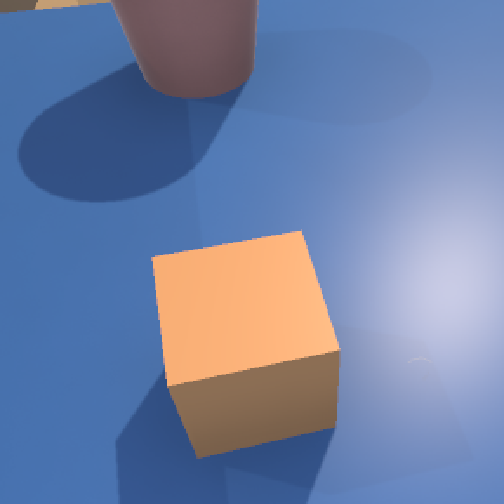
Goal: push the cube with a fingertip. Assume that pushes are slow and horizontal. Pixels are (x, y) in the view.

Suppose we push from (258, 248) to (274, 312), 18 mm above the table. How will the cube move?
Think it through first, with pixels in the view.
In the view, it goes mostly down.
The center of mass is at (248, 346). Projected to the push's height, it's at (250, 354).
The push's line passes right of the center of mass.
Pushing down, right of the center of mass, turns it clockwise.
Answer: It slides, and turns clockwise by about 20° (seen from above).
